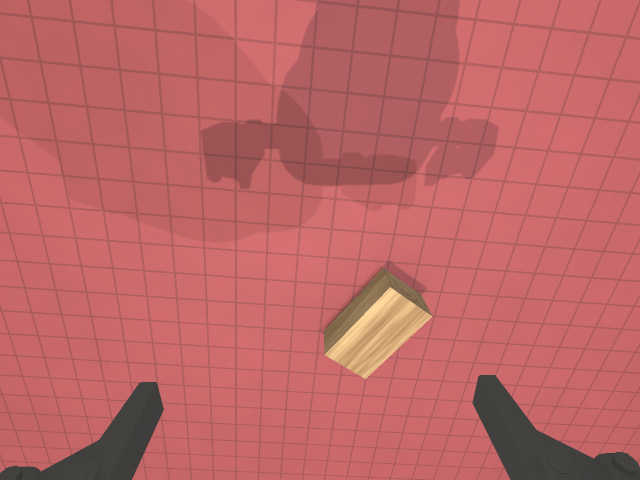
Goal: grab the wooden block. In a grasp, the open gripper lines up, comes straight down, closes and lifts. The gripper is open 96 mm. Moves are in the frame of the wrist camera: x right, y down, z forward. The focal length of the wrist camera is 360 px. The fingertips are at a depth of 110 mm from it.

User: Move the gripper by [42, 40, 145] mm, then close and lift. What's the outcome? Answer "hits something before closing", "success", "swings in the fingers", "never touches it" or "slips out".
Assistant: slips out

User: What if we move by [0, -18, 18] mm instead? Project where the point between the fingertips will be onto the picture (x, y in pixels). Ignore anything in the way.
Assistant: [318, 320]

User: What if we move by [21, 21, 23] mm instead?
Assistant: [377, 423]
